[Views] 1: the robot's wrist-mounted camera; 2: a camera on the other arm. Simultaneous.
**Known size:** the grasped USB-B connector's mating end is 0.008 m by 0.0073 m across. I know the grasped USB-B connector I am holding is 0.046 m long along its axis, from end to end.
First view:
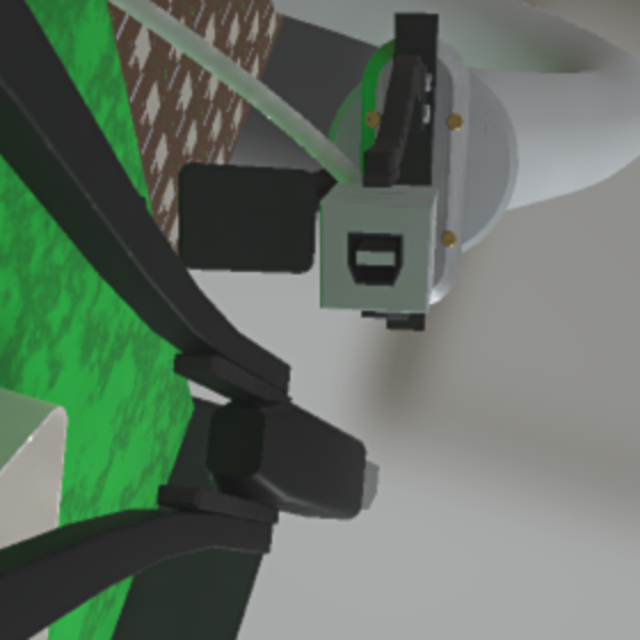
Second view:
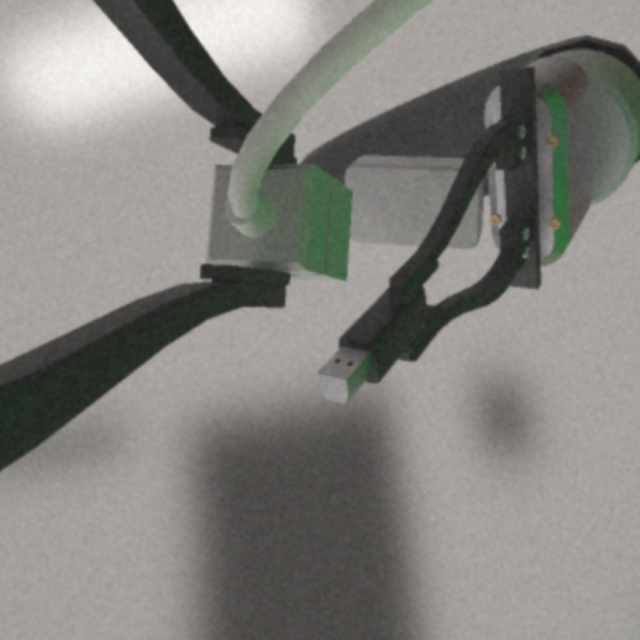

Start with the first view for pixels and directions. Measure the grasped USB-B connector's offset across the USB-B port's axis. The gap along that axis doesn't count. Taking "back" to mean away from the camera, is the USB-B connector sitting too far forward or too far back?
too far back

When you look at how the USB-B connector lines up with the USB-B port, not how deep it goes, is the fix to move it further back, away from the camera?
No

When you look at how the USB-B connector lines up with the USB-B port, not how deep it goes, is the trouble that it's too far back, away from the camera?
Yes

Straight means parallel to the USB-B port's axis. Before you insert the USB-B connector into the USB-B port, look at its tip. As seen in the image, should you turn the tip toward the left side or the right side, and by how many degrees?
The left side, 20.5 degrees

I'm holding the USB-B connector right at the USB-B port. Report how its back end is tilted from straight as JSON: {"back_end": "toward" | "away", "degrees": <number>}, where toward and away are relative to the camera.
{"back_end": "toward", "degrees": 28.1}
